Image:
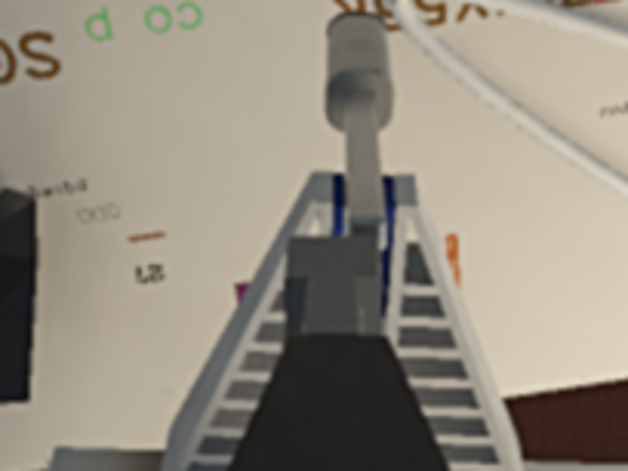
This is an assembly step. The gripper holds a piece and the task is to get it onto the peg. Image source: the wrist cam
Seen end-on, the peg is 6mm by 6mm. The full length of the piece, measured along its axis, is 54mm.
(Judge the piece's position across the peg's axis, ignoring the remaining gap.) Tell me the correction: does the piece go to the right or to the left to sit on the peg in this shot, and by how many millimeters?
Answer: To the right, 4.9 millimeters
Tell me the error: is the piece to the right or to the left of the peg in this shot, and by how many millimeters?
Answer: To the left, 4.9 millimeters
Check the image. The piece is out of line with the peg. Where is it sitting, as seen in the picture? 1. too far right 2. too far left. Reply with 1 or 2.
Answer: 2
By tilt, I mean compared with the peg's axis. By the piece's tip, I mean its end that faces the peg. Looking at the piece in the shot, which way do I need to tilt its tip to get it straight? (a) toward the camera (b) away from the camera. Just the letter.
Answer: a
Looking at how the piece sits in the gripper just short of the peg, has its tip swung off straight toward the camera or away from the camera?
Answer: Its tip has swung 4° away from the camera.
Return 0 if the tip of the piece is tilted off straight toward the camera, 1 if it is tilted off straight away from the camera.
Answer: 1
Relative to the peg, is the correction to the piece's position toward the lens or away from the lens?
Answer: Toward the lens
